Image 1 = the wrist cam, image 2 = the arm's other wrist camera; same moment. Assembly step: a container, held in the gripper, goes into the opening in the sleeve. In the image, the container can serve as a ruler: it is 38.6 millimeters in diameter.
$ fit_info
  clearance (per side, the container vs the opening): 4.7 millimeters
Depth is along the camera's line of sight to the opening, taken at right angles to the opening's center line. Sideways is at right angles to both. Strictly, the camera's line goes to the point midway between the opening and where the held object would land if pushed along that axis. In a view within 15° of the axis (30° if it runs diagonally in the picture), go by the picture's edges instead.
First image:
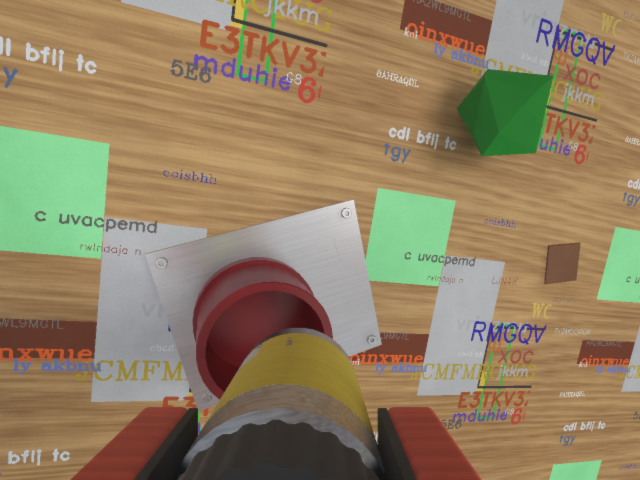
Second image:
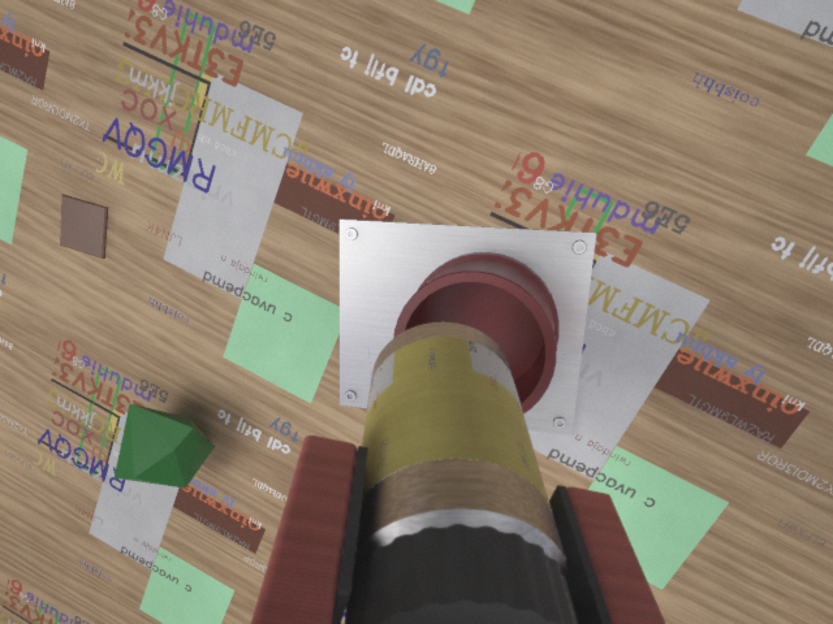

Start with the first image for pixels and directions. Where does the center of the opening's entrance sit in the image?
x=267, y=348
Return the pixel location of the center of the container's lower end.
x=298, y=384
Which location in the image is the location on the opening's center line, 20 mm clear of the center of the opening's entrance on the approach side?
x=277, y=373
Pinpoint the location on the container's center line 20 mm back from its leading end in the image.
x=294, y=411
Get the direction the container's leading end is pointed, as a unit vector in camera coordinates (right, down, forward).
[0.00, 0.00, 1.00]
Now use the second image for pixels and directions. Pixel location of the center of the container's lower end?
x=440, y=378
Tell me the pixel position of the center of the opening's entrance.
x=471, y=352
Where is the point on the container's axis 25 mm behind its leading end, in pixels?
x=445, y=439
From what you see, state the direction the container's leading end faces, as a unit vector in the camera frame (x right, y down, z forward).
[0.00, -0.46, 0.89]
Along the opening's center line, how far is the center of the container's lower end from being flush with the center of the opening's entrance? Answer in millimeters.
29 mm
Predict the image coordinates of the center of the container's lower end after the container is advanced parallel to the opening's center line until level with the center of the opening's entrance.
x=456, y=348
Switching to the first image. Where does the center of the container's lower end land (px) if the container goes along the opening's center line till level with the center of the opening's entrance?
x=280, y=346
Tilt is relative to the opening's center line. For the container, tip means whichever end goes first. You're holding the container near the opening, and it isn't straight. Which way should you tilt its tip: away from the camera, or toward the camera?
toward
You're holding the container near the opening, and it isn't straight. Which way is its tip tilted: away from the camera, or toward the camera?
away
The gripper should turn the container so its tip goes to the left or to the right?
So the tip goes to the left.
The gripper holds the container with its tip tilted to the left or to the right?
The tip is tilted to the right.
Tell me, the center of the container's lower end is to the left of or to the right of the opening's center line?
Right
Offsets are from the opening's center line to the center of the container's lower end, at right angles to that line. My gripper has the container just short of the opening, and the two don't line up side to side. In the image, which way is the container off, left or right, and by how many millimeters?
Right, 5 mm
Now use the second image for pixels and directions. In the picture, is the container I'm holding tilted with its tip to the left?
Yes
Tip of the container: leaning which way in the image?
Left
